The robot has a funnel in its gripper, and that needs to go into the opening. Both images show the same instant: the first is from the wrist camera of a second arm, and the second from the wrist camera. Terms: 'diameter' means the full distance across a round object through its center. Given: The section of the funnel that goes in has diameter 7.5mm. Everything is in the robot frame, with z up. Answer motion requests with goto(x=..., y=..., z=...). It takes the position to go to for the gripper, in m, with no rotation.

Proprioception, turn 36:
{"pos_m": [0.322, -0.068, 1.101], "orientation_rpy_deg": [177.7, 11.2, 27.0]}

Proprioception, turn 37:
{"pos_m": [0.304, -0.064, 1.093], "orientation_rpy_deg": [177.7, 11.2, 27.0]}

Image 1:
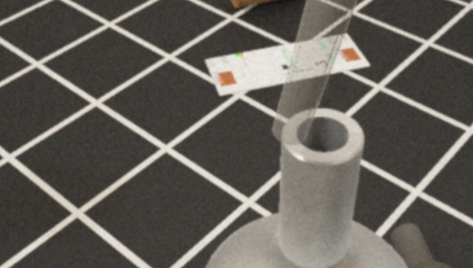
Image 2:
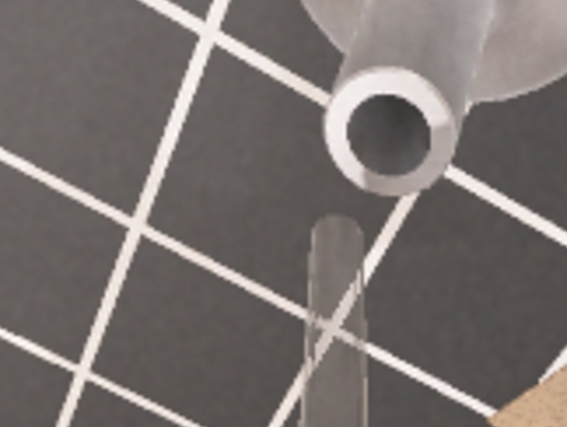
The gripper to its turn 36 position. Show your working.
Now at [0.304, -0.064, 1.093]
Move by [0.018, -0.004, 0.008]
x: 0.304 + 0.018 = 0.322
y: -0.064 - 0.004 = -0.068
z: 1.093 + 0.008 = 1.101
Answer: goto(x=0.322, y=-0.068, z=1.101)

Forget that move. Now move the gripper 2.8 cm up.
goto(x=0.304, y=-0.064, z=1.121)

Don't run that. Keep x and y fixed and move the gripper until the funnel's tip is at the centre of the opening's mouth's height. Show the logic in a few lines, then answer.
Now at [0.304, -0.064, 1.093]
Move by [0.000, 0.000, -0.007]
x: 0.304 + 0.000 = 0.304
y: -0.064 + 0.000 = -0.064
z: 1.093 - 0.007 = 1.086
Answer: goto(x=0.304, y=-0.064, z=1.086)
